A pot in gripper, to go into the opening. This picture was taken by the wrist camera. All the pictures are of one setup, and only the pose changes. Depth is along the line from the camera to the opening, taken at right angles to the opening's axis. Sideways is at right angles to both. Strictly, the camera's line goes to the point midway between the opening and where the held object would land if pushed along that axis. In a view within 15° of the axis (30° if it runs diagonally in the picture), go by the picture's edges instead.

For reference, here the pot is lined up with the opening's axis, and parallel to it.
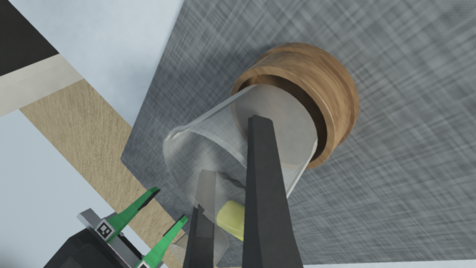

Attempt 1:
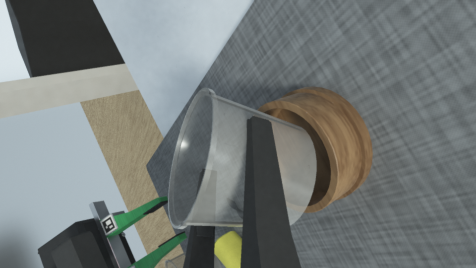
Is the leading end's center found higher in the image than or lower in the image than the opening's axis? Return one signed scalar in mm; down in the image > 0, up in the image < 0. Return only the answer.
6.6
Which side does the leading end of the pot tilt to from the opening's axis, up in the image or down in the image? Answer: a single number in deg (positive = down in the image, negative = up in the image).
33
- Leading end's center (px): [282, 174]
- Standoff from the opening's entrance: 13.8 mm

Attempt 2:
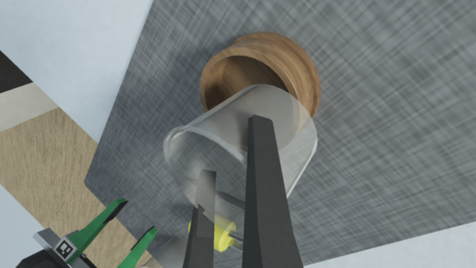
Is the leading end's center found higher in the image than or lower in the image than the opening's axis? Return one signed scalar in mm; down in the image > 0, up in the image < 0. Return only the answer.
18.8
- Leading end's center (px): [272, 127]
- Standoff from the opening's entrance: 5.2 mm

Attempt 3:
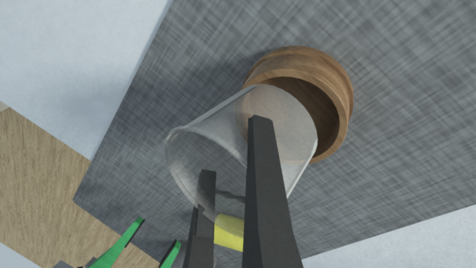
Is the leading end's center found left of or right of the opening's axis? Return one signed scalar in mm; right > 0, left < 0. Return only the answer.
-6.4
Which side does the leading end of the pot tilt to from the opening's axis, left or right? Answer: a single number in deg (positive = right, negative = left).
16
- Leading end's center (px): [272, 127]
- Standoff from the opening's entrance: 12.6 mm

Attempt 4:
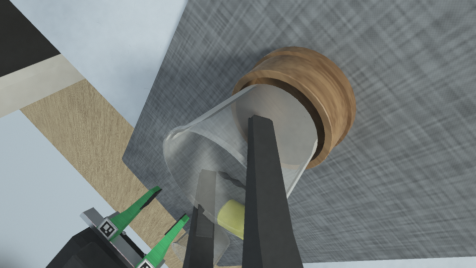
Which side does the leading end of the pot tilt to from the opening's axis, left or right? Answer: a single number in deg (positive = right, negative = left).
0
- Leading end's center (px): [272, 127]
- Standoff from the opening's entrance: 7.7 mm

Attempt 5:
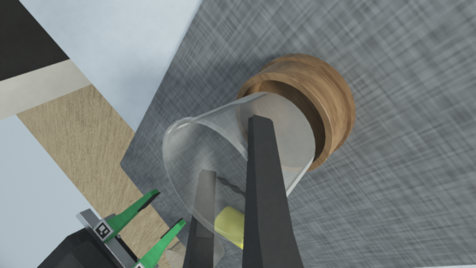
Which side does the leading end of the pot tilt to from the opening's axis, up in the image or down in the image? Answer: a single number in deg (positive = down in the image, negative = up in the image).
3
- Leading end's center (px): [271, 136]
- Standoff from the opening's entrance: 13.3 mm

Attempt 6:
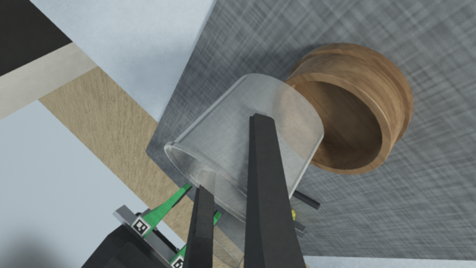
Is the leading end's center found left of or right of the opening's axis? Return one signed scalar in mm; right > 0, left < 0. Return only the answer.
-23.3
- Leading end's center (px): [277, 113]
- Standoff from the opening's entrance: 13.1 mm

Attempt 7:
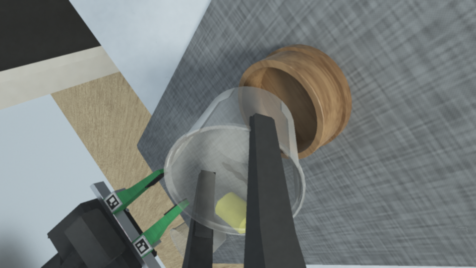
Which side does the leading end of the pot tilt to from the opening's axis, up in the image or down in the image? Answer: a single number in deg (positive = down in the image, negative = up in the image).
-21
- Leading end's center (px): [248, 128]
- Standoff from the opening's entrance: 22.4 mm
